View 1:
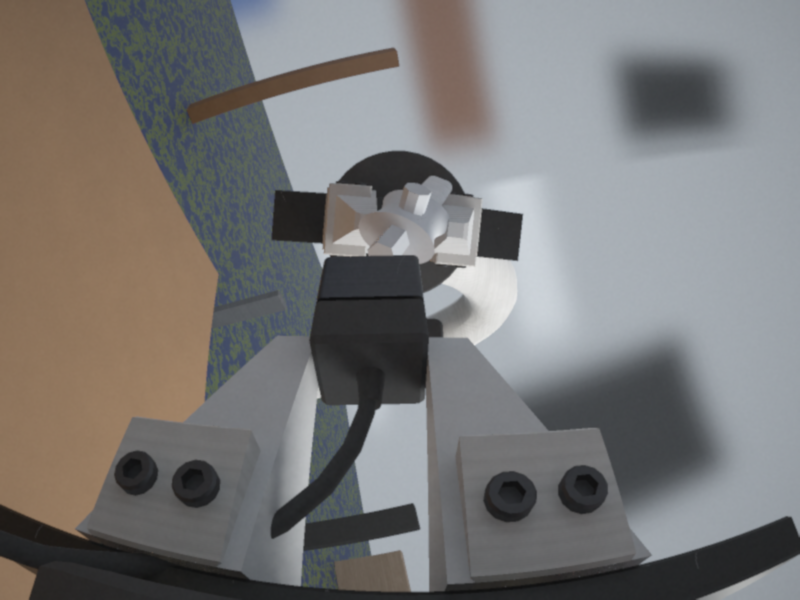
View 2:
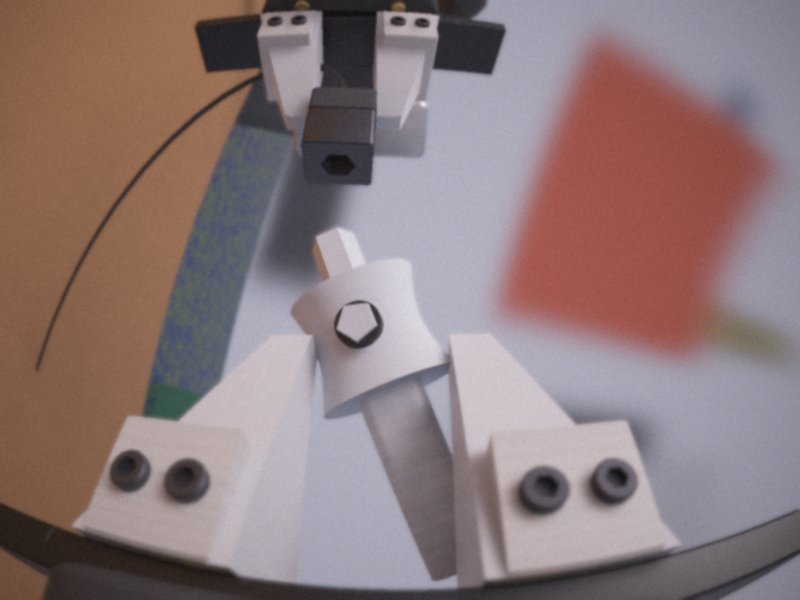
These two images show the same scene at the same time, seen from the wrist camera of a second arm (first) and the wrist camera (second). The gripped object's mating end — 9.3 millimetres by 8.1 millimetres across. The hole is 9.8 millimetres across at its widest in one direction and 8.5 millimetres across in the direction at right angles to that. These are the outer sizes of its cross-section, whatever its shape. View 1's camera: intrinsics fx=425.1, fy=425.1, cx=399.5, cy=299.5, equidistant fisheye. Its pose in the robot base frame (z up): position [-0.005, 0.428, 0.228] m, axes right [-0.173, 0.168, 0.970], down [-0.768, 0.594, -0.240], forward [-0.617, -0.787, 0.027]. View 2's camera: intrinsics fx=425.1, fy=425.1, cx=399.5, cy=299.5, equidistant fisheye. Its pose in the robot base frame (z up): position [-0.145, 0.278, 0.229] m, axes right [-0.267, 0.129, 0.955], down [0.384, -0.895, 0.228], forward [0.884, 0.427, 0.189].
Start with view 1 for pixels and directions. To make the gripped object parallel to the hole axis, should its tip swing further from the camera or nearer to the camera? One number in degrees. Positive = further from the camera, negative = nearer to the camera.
3
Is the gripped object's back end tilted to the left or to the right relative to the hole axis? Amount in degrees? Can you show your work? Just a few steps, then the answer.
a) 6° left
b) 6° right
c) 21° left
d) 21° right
Tip at (381, 256)
50 mm back along its center line: (428, 198)
If it were straight, that would be at (381, 187)
The difference has a component of 46.9 px to the right
At about 2.6 px/mm, that's 46.9 / 2.6 = 18.0 mm
Its back end leans asin(18.0 / 50) = 21° that way, so its tip points to the left
So: d
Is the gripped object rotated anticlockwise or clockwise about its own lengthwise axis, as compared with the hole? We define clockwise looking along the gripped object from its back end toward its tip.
Anticlockwise
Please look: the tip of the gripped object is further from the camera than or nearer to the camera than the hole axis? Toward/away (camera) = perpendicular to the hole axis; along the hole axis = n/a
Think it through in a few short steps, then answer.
Tip at (381, 256), hole at (372, 290)
Gap along the axis ≈ 31.1 mm
Pushed straight in, it lands at (381, 330)
Its miss has a component of 39.9 px further from the camera
Scale that way ≈ 3.51 px/mm
Offset = 39.9 / 3.51 = 11.4 mm
So: Further
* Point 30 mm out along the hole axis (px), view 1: (374, 223)
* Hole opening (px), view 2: (337, 165)
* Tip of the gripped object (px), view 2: (332, 241)
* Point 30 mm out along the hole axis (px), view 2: (328, 262)
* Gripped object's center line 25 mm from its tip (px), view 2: (372, 348)
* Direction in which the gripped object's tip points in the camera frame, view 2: [-0.36, -0.84, 0.40]
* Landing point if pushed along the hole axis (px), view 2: (343, 135)
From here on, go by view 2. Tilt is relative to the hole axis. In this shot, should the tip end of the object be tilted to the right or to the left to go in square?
It should be tilted to the right.
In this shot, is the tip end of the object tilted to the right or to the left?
It's tilted to the left.
